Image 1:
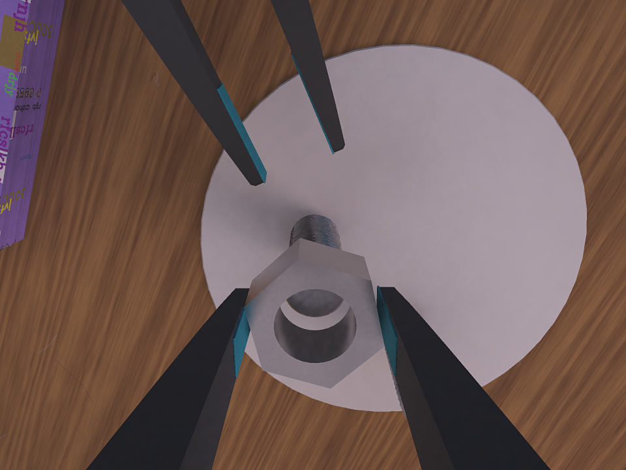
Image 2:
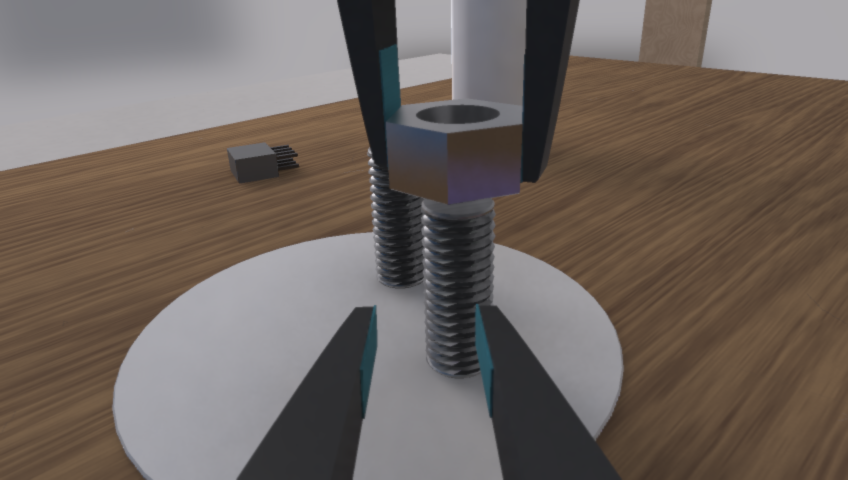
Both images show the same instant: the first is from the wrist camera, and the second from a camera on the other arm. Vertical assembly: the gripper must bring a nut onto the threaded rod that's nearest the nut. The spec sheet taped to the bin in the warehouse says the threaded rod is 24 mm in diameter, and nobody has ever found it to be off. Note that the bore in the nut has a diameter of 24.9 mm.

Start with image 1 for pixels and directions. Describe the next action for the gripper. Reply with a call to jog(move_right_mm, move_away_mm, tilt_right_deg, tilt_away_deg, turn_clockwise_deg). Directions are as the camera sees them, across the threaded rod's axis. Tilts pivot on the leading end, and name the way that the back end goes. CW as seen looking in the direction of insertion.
jog(0.2, 0.1, 0, 0, 0)
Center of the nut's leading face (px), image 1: (314, 297)
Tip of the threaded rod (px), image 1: (315, 289)
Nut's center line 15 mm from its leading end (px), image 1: (315, 318)
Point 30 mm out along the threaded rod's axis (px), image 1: (315, 330)
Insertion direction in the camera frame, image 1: [0.00, -0.30, 0.95]
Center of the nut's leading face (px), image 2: (458, 179)
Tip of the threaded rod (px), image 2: (457, 201)
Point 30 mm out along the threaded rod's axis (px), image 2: (457, 106)
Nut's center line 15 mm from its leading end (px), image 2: (457, 131)
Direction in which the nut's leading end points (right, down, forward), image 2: [0.03, 0.91, 0.42]
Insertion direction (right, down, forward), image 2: [0.03, 0.91, 0.42]
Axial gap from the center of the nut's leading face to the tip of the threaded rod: 7.4 mm
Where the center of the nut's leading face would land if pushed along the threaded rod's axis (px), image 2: (458, 201)
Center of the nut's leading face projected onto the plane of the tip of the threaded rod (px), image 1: (314, 288)
